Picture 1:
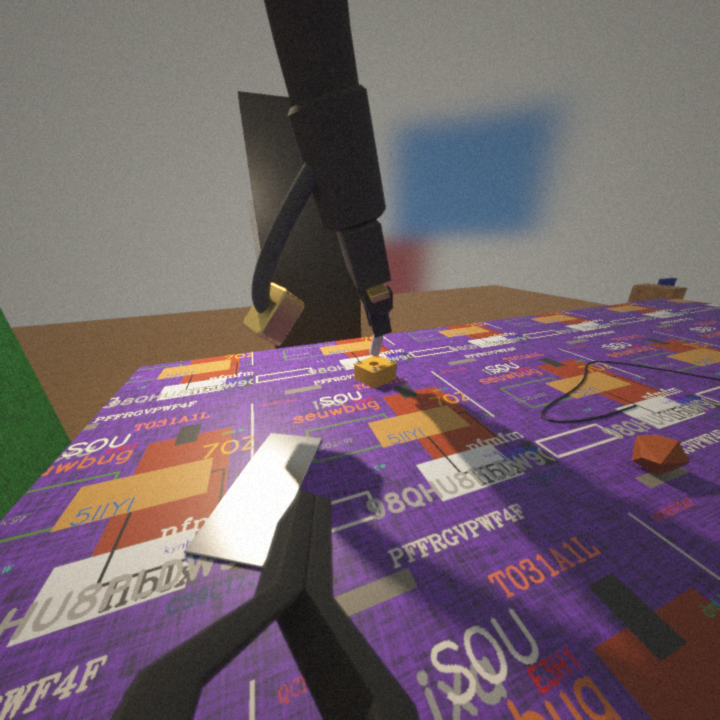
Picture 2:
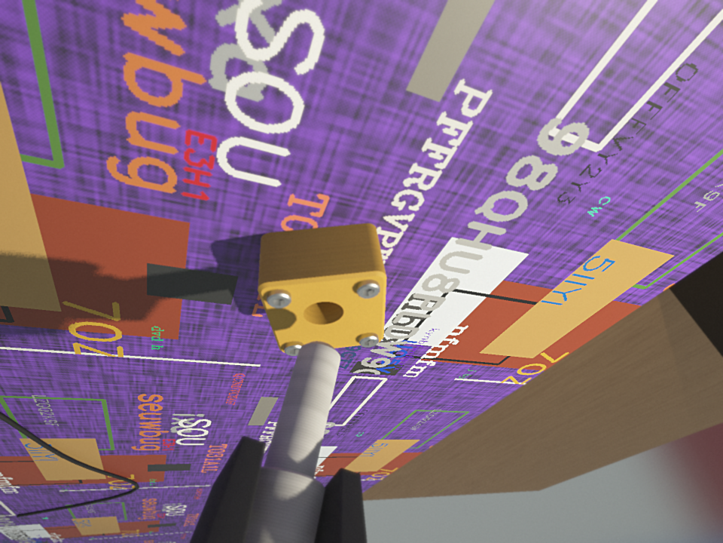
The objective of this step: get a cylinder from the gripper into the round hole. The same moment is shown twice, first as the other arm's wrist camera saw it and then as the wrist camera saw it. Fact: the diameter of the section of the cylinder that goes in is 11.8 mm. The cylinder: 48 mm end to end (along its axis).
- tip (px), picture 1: (374, 354)
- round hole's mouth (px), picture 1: (373, 363)
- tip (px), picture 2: (321, 348)
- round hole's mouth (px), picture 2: (323, 313)
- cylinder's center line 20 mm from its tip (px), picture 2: (303, 418)
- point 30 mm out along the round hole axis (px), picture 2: (330, 410)
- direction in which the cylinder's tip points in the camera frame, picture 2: [0.16, -0.74, 0.65]
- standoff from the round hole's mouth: 12 mm
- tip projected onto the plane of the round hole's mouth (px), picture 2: (319, 312)
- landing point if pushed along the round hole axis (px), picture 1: (374, 364)

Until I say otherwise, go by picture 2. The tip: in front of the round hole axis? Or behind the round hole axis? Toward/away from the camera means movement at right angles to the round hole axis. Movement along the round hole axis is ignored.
in front

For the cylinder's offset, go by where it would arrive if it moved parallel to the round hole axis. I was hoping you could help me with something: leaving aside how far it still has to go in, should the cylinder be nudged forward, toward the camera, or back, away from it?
back

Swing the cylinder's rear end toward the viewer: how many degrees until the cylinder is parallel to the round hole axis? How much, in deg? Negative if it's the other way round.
-1

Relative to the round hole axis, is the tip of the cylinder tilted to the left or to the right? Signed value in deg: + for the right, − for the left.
16

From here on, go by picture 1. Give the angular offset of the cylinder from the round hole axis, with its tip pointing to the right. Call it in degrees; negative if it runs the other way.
-10

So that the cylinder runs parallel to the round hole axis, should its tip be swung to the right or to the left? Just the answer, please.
right
